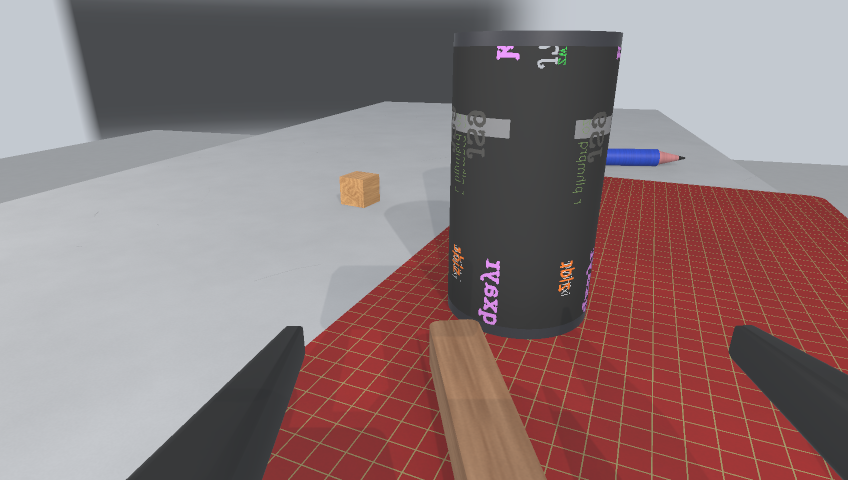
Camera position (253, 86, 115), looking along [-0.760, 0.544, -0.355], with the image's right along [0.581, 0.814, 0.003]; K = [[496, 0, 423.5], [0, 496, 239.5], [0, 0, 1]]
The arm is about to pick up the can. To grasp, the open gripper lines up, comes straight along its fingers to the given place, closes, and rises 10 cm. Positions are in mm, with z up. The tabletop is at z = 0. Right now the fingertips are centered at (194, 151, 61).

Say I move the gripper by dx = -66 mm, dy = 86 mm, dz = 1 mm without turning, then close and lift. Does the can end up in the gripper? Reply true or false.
false

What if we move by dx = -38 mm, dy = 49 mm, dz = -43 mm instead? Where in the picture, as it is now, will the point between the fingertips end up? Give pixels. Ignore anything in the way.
(531, 354)

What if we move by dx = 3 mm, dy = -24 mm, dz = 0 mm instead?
(429, 392)
